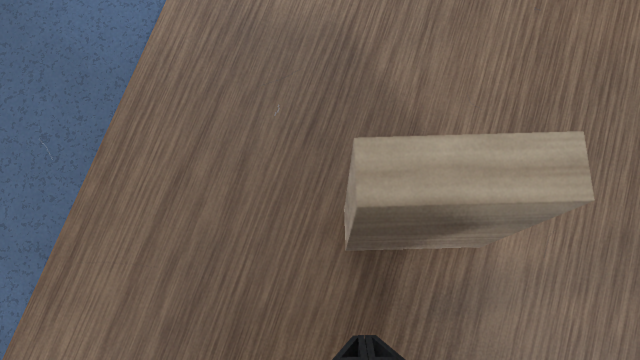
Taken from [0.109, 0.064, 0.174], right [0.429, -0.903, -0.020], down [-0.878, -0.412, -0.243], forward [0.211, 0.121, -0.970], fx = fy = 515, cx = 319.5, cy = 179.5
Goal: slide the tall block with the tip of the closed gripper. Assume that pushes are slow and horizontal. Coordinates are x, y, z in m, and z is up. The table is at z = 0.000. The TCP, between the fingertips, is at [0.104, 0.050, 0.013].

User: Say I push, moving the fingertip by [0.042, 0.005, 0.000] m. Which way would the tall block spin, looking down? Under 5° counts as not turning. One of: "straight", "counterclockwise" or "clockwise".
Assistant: clockwise
